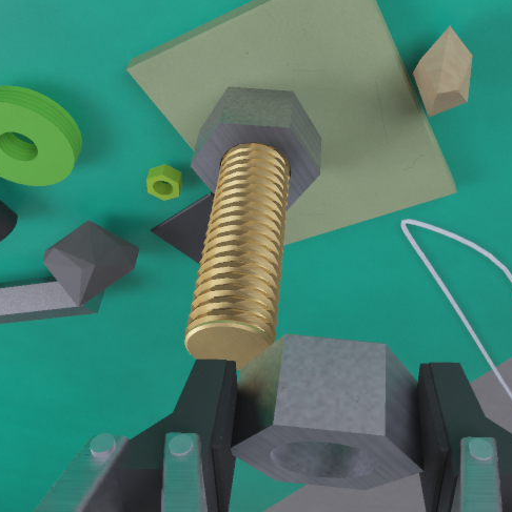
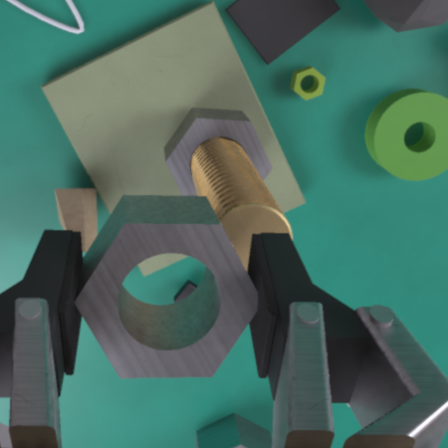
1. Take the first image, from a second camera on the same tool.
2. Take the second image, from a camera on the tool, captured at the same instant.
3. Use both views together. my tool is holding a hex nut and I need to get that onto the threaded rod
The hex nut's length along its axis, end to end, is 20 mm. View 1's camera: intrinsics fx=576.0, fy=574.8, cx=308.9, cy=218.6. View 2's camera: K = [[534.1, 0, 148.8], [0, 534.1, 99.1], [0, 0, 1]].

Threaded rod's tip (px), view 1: [229, 349]
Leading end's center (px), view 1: [330, 375]
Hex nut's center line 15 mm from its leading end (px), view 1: [326, 436]
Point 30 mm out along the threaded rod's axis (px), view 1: [211, 467]
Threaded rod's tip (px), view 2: [253, 242]
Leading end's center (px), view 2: [161, 263]
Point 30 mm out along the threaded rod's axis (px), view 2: [279, 303]
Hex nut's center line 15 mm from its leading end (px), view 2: [167, 290]
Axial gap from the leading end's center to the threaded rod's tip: 7.7 mm
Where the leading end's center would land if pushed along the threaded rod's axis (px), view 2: [160, 249]
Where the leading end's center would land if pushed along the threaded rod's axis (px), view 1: [330, 347]

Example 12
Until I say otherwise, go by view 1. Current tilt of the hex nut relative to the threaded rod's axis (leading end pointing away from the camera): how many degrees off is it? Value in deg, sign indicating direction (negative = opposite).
-3

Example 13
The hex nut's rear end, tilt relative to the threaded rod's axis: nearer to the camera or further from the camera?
Further

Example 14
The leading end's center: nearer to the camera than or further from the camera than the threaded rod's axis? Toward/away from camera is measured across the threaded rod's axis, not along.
Nearer

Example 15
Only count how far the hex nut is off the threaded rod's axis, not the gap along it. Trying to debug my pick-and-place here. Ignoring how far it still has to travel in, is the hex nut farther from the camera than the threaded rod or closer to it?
Closer

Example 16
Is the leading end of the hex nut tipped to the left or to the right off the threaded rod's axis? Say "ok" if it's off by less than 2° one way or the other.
Right

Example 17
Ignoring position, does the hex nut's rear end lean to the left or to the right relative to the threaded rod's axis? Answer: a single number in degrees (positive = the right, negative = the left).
-3
